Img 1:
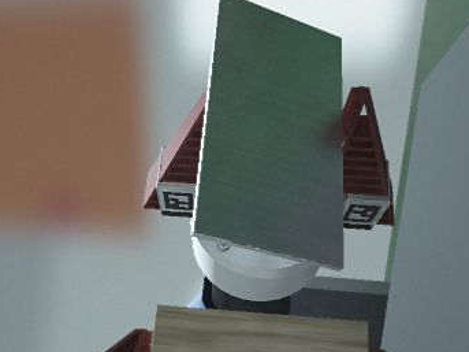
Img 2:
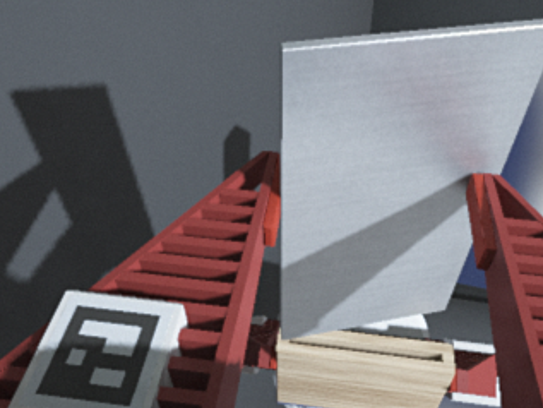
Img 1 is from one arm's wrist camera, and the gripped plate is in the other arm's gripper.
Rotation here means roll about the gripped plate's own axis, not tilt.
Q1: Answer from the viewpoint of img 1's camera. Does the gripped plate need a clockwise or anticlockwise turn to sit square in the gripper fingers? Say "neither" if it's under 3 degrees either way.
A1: Anticlockwise

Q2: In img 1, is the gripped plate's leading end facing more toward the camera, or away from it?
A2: Toward

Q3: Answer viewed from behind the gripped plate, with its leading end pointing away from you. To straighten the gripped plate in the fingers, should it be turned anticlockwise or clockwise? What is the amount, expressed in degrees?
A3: Clockwise, 18 degrees

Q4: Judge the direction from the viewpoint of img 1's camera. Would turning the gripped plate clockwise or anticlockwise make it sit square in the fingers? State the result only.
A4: Anticlockwise
